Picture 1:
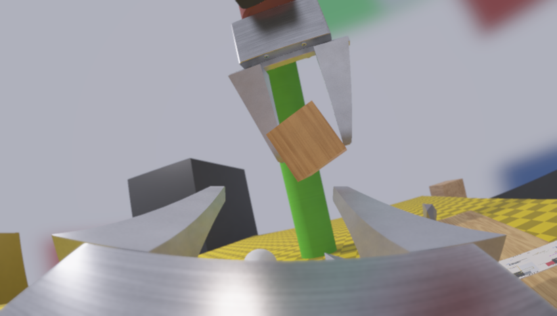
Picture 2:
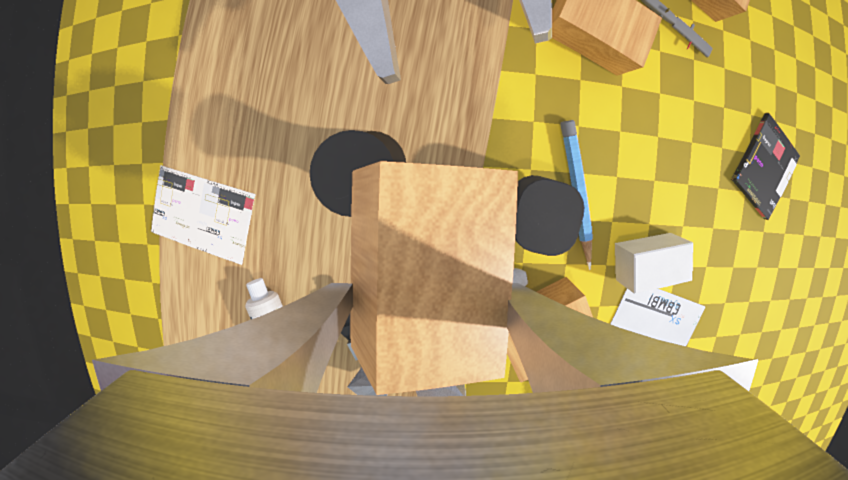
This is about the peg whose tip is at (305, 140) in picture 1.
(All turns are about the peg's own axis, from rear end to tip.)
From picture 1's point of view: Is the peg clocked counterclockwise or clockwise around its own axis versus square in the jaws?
Counterclockwise
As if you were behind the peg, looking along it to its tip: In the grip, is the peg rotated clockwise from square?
Yes
